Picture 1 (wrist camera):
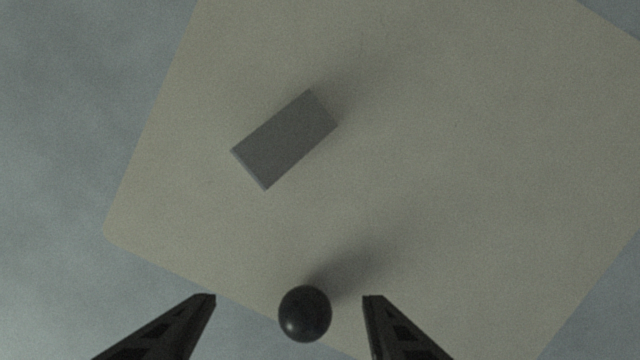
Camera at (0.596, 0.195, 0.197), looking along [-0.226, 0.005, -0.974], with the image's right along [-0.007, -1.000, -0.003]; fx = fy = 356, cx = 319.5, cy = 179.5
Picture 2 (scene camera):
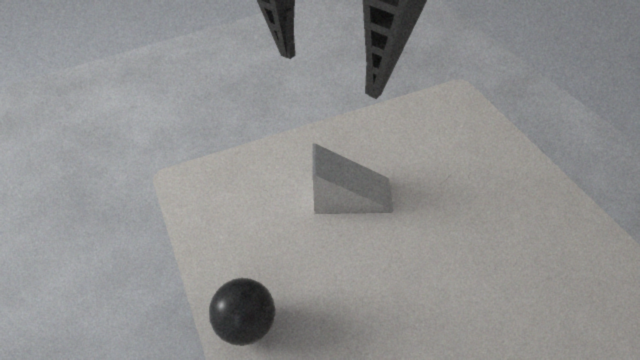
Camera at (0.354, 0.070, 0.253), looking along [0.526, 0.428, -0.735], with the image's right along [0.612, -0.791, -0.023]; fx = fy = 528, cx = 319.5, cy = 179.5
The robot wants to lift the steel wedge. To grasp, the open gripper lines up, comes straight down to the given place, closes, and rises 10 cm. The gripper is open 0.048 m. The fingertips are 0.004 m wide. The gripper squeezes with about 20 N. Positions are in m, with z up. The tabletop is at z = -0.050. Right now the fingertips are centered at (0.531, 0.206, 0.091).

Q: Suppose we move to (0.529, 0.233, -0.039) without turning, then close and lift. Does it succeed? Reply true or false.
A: false

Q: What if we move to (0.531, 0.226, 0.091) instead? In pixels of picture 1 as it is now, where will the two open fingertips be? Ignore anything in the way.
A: (154, 299) and (299, 301)

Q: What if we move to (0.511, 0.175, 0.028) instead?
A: (313, 266) and (407, 267)
